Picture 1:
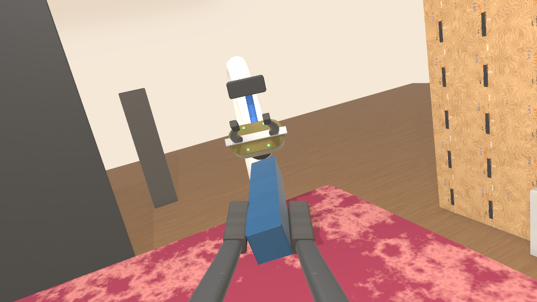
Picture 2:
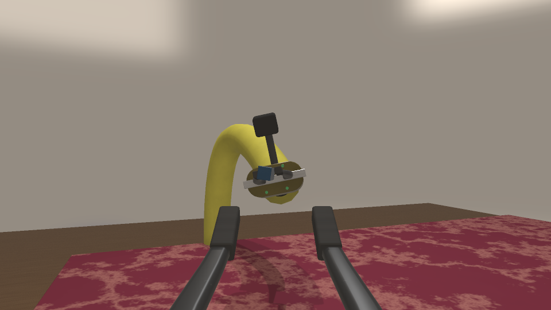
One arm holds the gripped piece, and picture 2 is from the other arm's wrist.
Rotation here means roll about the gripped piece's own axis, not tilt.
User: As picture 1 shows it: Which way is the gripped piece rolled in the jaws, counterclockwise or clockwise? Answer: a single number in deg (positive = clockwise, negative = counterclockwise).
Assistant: -20
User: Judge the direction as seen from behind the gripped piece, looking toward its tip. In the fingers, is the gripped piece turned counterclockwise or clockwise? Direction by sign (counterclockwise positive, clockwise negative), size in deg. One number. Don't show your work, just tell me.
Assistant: 20
